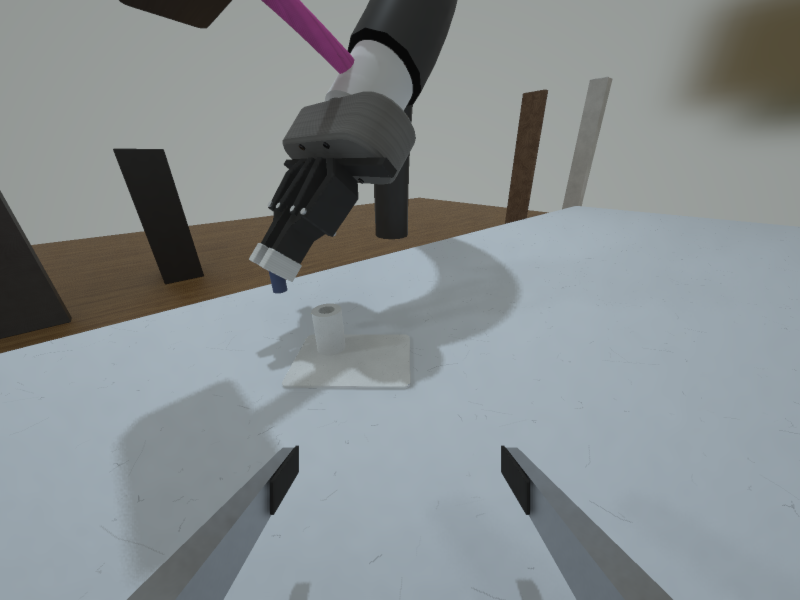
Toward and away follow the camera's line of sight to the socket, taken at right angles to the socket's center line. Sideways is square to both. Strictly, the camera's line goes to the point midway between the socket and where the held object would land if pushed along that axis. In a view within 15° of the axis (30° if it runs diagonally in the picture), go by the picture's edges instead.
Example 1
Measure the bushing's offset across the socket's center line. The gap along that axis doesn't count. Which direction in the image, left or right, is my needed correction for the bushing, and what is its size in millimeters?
Right, 29.6 mm
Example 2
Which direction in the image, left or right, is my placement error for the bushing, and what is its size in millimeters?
Left, 29.6 mm
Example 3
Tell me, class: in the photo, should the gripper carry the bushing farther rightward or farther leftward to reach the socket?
It should carry it farther rightward.
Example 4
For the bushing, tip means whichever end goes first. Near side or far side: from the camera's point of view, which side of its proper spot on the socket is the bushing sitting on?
Far side
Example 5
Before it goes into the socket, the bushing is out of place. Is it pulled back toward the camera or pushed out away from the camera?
Pushed out
